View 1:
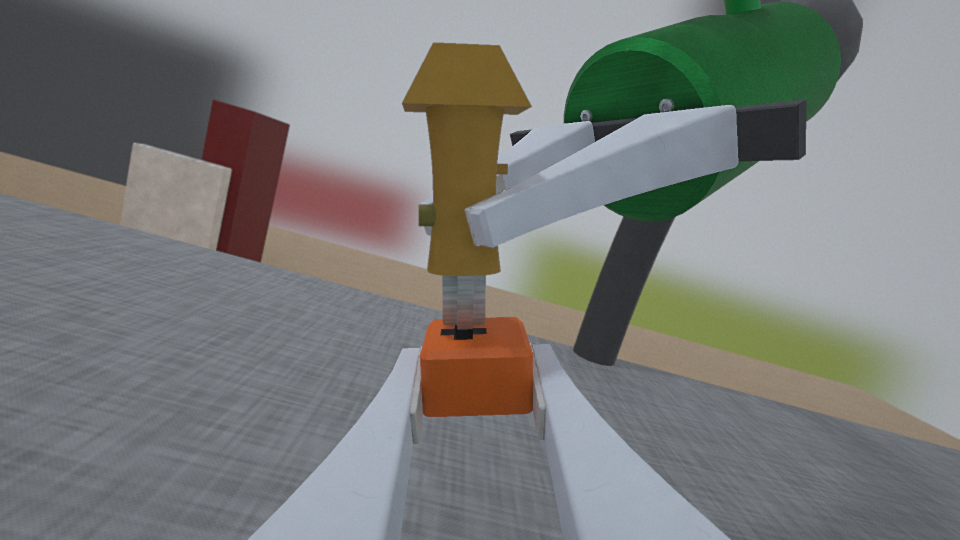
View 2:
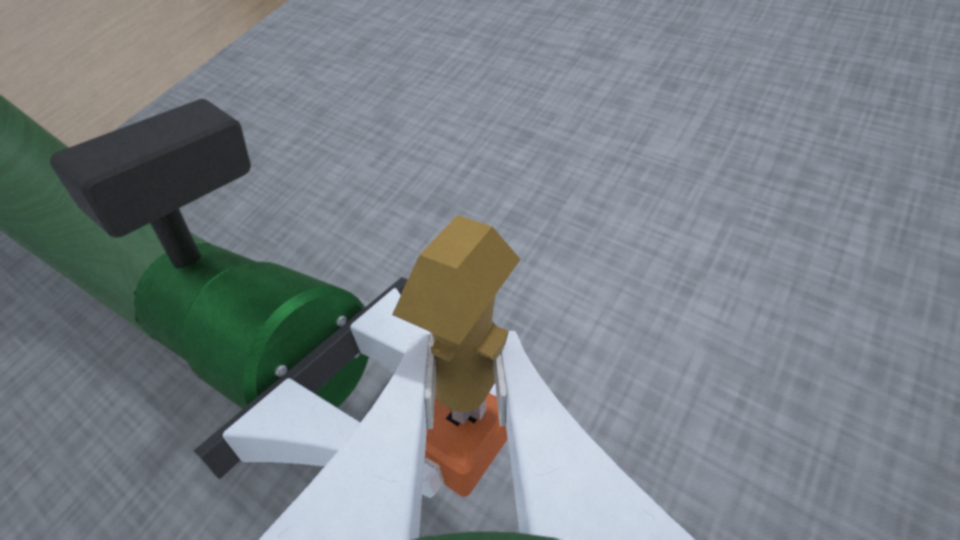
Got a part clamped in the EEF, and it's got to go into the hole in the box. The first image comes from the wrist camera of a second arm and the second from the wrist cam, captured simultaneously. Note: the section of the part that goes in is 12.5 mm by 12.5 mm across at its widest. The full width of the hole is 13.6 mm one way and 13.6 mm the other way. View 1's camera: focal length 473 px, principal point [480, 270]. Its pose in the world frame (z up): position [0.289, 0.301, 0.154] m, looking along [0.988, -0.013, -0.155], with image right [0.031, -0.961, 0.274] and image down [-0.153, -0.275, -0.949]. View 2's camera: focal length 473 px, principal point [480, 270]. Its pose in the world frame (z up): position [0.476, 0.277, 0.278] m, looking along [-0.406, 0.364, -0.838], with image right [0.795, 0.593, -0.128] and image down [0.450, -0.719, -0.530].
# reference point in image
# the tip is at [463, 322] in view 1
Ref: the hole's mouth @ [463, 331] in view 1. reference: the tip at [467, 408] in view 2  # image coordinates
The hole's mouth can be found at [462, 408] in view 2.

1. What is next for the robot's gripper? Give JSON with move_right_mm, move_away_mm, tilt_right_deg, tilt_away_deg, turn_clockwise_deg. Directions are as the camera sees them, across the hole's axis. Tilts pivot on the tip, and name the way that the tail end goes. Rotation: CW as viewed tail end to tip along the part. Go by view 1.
{"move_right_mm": -0.1, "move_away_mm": -2.0, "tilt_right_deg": -2, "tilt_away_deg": 0, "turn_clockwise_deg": 6}
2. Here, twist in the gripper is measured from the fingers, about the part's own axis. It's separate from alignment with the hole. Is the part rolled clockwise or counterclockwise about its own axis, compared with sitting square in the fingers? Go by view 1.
Clockwise
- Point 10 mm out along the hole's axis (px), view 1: [462, 299]
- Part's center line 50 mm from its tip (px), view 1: [464, 150]
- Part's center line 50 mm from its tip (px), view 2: [461, 313]
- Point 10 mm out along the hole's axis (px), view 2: [462, 392]
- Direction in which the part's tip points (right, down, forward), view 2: [0.01, 0.72, 0.69]
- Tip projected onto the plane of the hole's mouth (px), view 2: [467, 411]
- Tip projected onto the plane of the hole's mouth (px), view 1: [463, 329]
